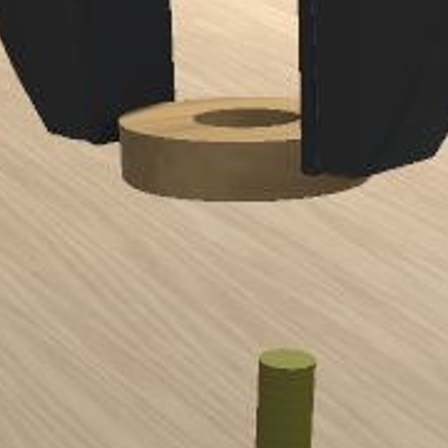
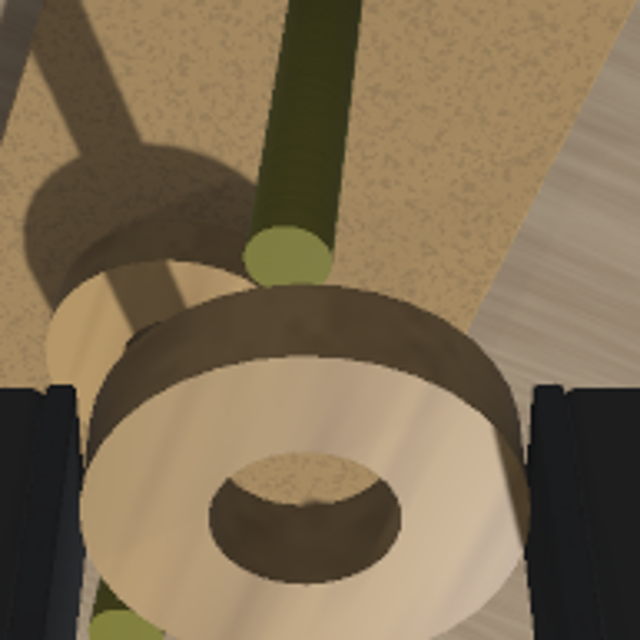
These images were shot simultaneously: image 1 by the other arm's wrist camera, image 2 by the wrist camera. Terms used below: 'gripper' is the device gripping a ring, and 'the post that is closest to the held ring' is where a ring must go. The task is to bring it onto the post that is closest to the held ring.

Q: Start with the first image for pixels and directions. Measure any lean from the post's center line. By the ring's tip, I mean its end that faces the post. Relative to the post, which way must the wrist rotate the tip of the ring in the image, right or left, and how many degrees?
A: Left, 4 degrees

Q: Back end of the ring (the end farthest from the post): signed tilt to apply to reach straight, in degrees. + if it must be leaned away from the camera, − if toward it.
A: -4°

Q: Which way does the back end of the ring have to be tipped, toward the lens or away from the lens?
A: Toward the lens

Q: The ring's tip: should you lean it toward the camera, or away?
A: away

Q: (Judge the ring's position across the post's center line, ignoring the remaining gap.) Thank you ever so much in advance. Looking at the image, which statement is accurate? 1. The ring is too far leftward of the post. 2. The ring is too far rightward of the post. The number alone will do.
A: 1

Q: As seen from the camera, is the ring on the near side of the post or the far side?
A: near

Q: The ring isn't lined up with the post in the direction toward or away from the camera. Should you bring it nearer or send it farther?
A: Farther

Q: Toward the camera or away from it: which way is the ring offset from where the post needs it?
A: Toward
